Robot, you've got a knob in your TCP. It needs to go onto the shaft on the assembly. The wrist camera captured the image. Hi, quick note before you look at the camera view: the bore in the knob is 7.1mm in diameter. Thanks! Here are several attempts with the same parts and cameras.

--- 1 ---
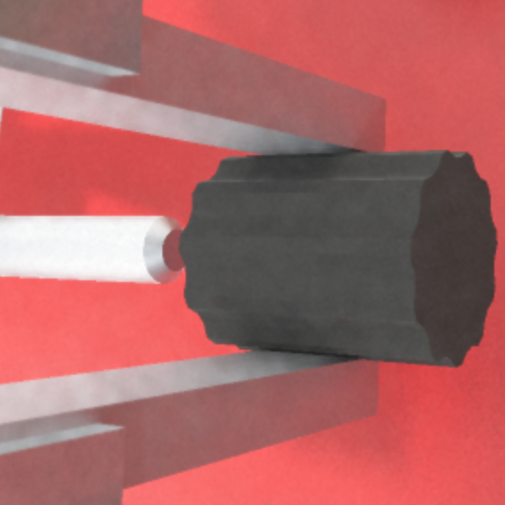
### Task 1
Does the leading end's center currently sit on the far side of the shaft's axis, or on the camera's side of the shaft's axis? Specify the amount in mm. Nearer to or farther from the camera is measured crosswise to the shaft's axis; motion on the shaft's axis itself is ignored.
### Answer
0.0 mm
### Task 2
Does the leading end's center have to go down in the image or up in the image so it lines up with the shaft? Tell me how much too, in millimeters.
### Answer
0.0 mm
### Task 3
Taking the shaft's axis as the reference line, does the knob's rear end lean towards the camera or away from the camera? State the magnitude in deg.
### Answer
0°
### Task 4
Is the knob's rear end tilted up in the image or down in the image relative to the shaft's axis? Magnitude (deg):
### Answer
0°
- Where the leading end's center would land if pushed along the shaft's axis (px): [176, 250]
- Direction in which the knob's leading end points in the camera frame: [-0.90, 0.00, 0.44]

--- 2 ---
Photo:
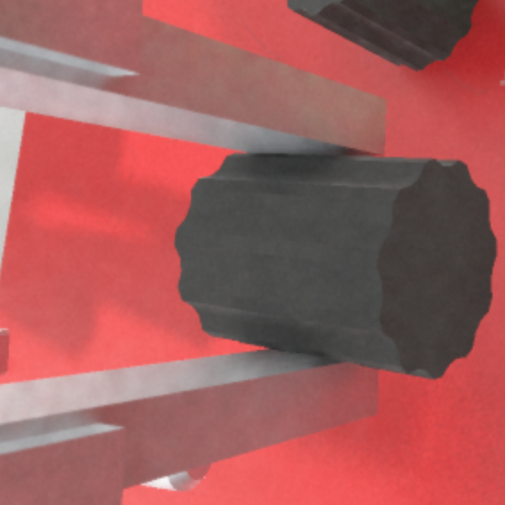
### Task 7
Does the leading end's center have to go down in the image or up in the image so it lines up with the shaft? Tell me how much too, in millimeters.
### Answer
20.5 mm down
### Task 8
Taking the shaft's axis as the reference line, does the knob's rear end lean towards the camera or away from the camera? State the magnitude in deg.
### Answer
7° towards
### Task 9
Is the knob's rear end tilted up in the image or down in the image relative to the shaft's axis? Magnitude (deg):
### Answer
5° down
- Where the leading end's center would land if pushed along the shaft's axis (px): [219, 246]
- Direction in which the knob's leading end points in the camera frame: [-0.82, -0.05, 0.56]
